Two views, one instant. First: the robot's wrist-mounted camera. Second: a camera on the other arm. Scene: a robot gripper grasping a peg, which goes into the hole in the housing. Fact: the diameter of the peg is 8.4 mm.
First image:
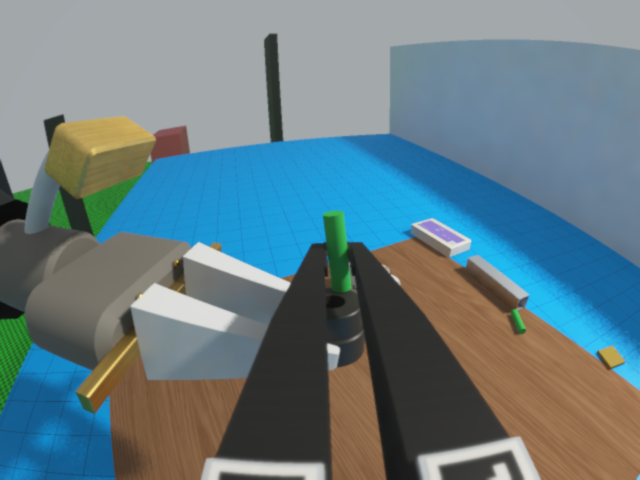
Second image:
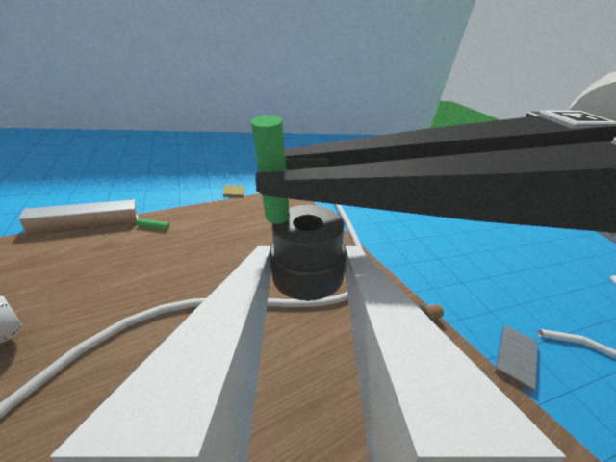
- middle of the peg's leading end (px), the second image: (277, 215)
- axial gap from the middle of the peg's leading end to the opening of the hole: 0.6 mm

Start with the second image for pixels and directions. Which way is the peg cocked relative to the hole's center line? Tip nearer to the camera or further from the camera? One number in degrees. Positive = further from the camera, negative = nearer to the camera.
6

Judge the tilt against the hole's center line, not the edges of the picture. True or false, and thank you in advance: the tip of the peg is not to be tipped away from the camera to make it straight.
True
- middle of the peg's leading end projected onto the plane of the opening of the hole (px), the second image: (277, 217)
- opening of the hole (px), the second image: (307, 222)
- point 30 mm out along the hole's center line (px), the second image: (307, 132)
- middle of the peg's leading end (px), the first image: (341, 287)
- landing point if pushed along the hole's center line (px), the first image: (341, 289)

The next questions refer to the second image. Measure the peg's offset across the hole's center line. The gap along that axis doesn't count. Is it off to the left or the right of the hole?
left

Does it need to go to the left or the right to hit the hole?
right

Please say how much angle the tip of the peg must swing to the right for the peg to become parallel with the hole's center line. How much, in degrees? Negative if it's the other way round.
-1
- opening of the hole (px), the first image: (332, 301)

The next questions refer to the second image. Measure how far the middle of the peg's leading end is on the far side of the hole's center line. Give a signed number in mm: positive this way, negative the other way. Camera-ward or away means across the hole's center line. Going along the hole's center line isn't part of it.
3.8

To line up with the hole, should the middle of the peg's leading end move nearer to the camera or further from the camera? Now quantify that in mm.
3.8 mm nearer
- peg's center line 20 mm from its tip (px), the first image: (336, 243)
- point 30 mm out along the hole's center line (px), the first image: (331, 230)

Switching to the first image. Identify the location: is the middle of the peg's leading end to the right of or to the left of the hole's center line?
right

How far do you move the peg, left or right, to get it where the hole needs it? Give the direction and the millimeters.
3.7 mm left
